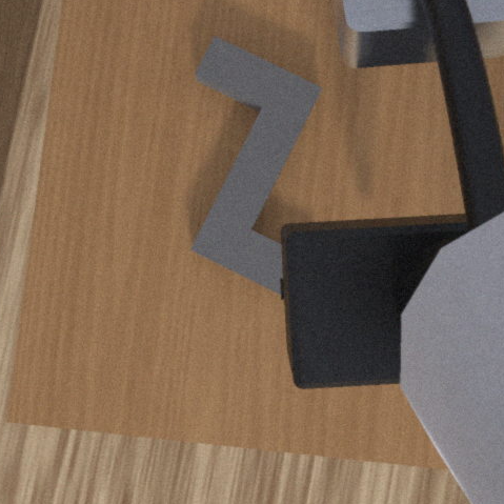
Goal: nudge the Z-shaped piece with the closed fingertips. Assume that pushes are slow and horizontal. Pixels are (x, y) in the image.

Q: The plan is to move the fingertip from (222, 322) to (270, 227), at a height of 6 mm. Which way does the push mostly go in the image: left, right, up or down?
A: up

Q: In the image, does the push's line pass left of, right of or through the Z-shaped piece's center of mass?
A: Right of it

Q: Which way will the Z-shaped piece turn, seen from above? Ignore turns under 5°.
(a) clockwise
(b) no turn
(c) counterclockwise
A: c
